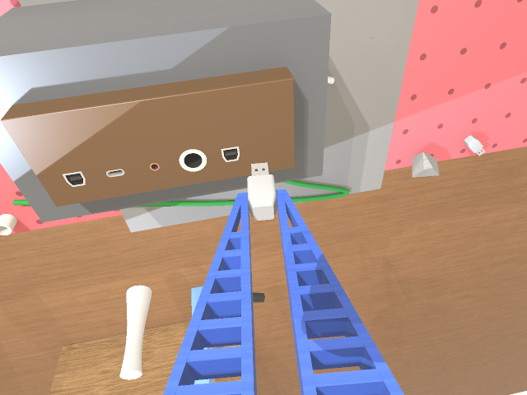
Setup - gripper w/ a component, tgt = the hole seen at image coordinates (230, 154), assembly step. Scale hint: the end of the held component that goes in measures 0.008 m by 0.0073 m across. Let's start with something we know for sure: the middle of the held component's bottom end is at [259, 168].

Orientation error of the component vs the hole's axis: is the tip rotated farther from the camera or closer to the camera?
farther
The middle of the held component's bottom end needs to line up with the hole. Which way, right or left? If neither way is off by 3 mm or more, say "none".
left
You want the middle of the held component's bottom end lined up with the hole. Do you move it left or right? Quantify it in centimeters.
left, 1.36 cm
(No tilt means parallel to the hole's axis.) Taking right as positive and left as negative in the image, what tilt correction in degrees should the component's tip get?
-6.6°
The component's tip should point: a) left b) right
a
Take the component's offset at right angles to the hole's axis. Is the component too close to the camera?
Yes.
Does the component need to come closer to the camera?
No.
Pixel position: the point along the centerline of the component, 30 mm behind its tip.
[263, 209]
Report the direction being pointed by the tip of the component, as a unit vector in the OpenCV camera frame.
[-0.06, -0.65, 0.76]
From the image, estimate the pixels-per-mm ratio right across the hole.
1.6
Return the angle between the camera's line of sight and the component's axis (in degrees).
35.8°
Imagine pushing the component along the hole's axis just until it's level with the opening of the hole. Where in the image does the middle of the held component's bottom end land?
[247, 126]
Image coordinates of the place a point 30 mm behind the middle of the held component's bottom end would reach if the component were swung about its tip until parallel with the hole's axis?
[271, 209]
